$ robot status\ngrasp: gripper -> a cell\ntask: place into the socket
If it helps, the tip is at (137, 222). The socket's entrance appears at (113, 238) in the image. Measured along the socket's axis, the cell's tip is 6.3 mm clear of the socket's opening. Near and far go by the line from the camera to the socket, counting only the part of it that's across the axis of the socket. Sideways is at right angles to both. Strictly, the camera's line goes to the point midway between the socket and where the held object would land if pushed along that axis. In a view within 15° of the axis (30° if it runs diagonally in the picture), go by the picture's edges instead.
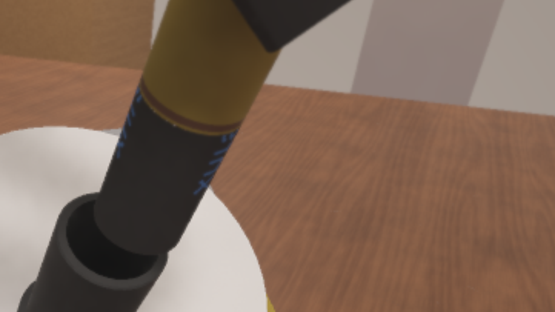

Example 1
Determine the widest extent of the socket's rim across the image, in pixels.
97
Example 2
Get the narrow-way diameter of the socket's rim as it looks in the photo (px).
75
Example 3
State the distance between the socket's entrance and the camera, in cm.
13.6 cm
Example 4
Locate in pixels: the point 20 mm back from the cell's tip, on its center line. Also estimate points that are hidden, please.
(174, 139)
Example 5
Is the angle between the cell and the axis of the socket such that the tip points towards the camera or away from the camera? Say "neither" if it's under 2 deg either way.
Towards
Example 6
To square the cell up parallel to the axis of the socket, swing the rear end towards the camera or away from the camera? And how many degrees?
8 deg towards
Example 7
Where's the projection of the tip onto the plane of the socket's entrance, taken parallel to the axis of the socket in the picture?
(127, 240)
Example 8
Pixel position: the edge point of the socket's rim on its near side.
(95, 273)
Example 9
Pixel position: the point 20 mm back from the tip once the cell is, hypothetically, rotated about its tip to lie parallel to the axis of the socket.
(175, 150)
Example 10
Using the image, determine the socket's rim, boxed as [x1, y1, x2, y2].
[66, 199, 159, 279]
